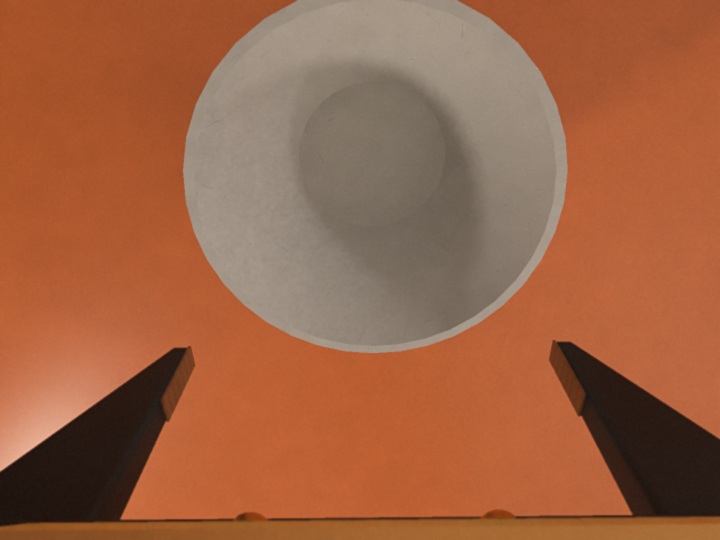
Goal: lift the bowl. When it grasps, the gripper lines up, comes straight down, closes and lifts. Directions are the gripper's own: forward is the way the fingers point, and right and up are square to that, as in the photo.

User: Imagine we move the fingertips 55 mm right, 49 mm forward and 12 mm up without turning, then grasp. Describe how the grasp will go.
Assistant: The fingers miss it, and close on air.
